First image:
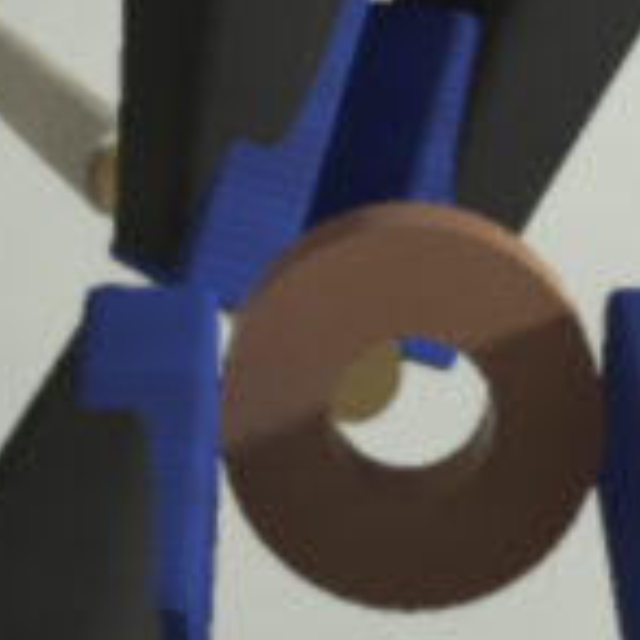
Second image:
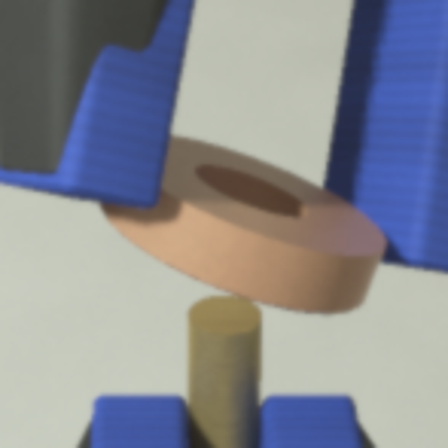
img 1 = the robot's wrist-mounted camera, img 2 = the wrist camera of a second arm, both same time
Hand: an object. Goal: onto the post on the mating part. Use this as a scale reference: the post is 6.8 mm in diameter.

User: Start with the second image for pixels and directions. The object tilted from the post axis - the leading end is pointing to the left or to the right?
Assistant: left
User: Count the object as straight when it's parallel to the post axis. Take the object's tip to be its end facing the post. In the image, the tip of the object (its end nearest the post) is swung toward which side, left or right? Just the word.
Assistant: left
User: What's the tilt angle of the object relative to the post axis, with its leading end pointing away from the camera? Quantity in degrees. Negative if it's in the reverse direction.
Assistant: -10
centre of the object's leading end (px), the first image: x=407, y=387
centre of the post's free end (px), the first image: x=358, y=375
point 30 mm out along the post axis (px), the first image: x=564, y=552
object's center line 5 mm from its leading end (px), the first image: x=410, y=417
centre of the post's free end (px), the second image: x=225, y=314
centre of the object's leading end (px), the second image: x=230, y=247
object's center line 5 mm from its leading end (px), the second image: x=249, y=194
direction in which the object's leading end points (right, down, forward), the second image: [-0.33, 0.94, 0.09]
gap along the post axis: 8 mm
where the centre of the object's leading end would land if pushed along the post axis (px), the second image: x=229, y=324
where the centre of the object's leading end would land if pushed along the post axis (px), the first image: x=362, y=350
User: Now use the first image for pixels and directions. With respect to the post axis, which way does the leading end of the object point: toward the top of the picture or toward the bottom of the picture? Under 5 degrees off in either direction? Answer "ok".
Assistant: ok
